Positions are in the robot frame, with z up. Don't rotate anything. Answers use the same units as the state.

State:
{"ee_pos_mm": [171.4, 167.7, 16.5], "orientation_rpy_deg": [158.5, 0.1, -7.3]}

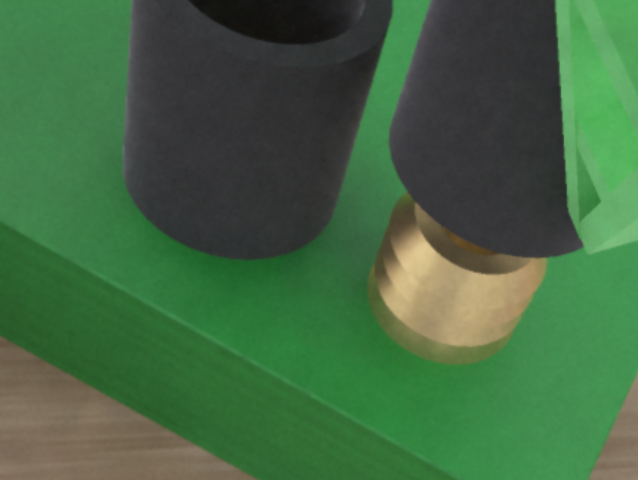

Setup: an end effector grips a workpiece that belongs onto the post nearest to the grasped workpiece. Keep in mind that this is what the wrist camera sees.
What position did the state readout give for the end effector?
[171.4, 167.7, 16.5]

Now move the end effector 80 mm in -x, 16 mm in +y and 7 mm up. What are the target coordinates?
[91.4, 183.7, 23.5]

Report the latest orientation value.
[158.5, 0.1, -7.3]
